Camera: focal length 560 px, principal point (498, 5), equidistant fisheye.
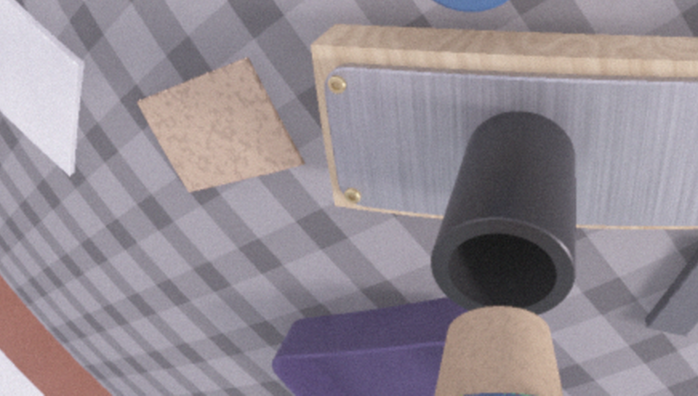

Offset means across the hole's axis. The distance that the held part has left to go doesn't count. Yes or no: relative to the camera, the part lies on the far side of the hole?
Yes

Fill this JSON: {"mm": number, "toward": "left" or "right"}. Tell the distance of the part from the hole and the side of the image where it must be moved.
{"mm": 1.5, "toward": "left"}

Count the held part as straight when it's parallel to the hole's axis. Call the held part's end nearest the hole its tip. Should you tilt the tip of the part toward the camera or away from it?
away

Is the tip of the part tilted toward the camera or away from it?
toward

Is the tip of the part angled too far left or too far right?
Too far left
